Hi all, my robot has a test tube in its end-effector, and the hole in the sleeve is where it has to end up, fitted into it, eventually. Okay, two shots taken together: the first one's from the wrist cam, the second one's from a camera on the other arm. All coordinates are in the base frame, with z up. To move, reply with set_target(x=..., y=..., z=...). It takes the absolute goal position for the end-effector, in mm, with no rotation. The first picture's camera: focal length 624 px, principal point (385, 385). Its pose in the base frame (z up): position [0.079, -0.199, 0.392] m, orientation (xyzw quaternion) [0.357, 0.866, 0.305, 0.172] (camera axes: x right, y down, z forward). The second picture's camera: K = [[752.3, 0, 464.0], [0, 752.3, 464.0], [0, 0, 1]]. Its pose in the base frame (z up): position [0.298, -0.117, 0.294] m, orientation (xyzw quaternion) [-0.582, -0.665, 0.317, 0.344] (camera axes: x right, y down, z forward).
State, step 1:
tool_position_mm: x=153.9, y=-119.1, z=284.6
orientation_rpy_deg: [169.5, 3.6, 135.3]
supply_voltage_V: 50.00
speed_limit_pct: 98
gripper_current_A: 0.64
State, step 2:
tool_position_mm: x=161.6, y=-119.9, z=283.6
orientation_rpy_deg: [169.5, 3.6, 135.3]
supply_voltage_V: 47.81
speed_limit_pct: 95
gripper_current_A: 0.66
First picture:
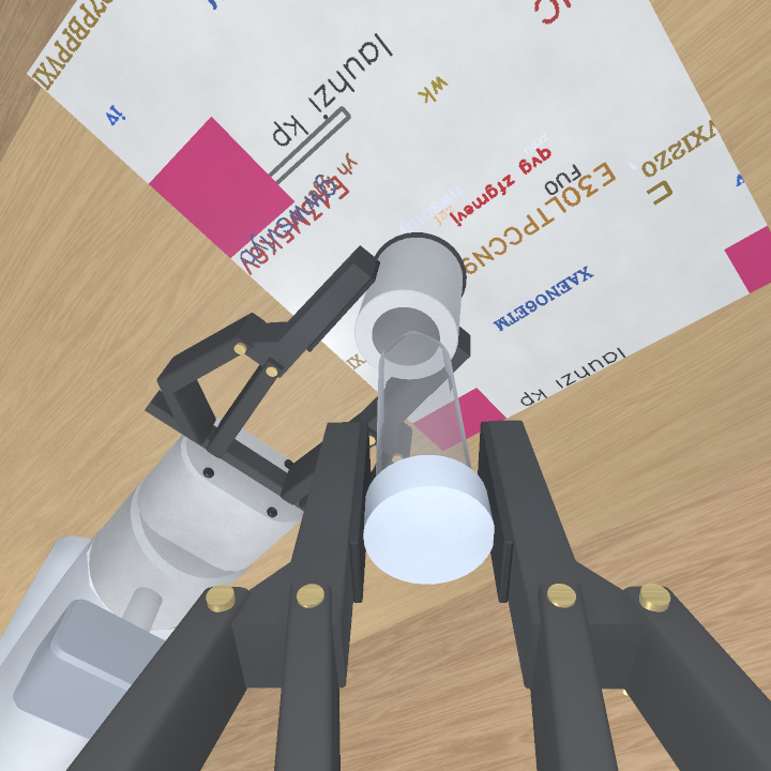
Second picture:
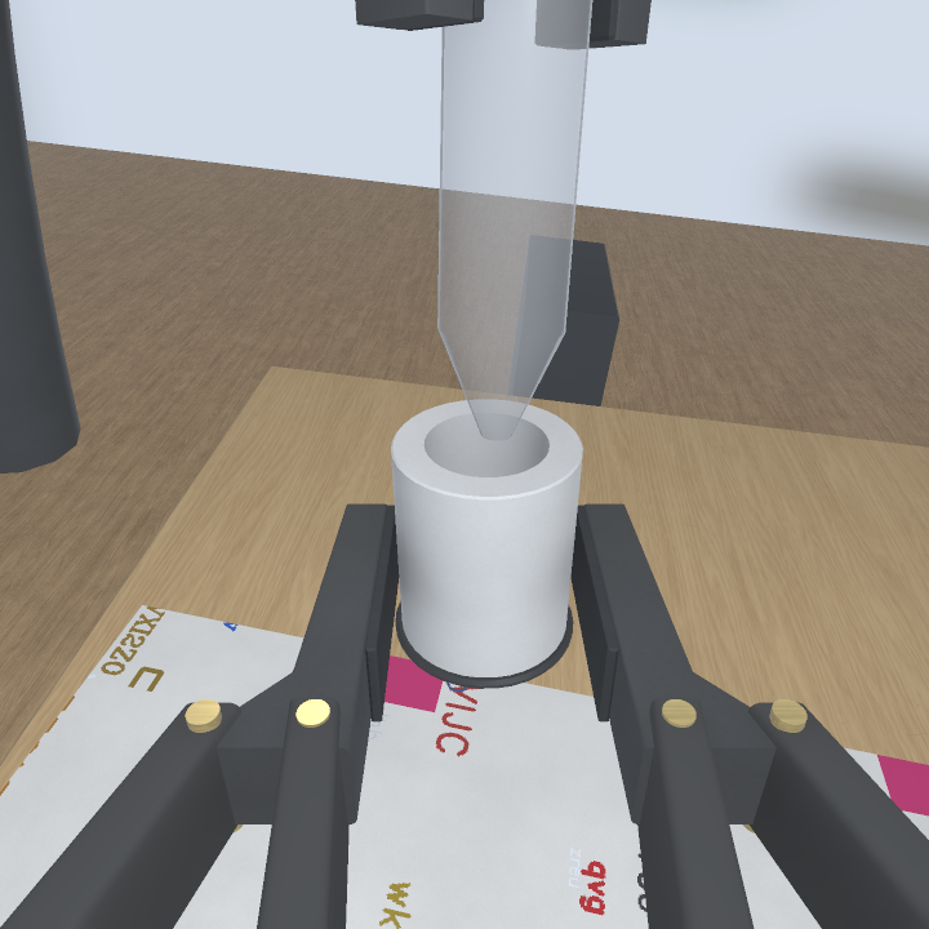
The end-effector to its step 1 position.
set_target(x=153.9, y=-119.1, z=284.6)

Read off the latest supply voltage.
47.81 V
